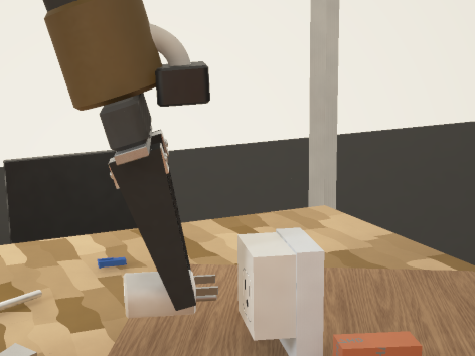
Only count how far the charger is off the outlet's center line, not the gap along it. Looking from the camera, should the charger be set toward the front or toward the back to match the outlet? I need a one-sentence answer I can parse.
It should be set toward the front.

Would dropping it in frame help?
Yes

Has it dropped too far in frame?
No

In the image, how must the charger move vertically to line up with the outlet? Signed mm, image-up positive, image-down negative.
-4.3 mm
